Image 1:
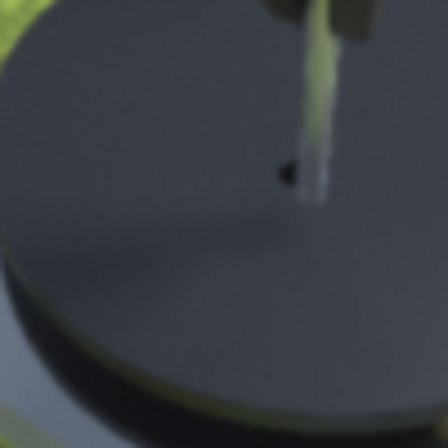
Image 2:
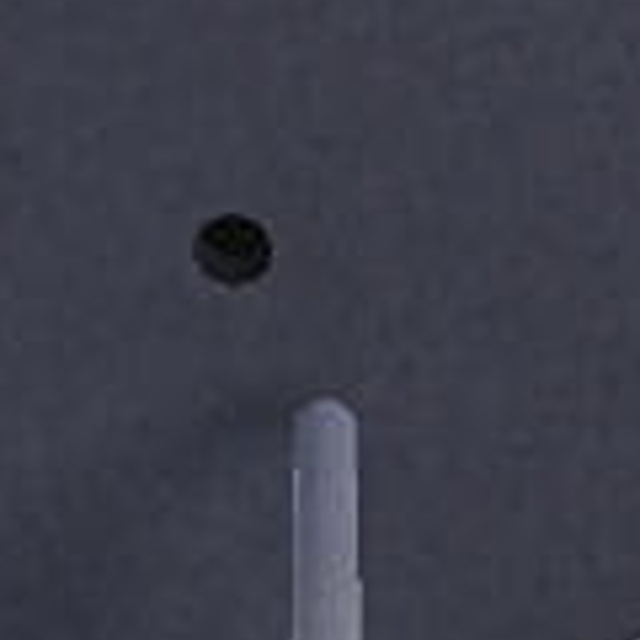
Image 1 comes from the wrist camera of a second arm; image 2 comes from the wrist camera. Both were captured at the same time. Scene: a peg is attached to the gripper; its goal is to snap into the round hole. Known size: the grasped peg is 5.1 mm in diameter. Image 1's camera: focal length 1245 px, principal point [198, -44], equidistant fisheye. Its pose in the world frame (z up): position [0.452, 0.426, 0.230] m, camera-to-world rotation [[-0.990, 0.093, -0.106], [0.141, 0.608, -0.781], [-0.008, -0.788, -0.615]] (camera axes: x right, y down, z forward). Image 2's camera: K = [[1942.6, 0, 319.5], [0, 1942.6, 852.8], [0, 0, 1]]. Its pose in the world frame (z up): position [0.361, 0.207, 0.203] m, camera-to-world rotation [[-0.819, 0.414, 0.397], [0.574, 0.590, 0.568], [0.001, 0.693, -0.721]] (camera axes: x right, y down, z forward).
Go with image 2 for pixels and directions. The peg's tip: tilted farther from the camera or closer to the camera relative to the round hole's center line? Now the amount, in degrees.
0.0°

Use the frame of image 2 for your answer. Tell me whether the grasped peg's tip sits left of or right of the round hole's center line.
right

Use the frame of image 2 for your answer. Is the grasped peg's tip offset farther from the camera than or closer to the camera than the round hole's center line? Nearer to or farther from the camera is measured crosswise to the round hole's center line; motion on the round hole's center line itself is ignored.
farther

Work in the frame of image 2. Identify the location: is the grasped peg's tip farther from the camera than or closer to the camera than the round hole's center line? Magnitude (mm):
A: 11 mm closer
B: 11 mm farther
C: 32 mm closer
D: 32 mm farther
B

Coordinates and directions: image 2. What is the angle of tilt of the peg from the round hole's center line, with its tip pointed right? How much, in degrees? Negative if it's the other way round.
0.0

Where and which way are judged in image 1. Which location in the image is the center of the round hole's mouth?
[294, 173]

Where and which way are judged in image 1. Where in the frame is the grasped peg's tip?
[310, 195]

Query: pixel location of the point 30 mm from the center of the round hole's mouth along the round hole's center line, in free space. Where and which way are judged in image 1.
[301, 61]

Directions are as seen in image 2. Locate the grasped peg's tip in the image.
[325, 426]

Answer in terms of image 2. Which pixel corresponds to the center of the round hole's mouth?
[233, 252]

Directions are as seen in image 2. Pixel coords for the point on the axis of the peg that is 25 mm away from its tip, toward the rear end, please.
[325, 601]

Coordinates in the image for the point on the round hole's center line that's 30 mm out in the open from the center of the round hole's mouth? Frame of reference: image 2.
[220, 443]

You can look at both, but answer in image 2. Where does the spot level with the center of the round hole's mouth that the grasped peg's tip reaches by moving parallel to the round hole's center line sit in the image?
[324, 371]

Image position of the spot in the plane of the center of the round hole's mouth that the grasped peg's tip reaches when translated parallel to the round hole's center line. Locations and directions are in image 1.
[307, 226]
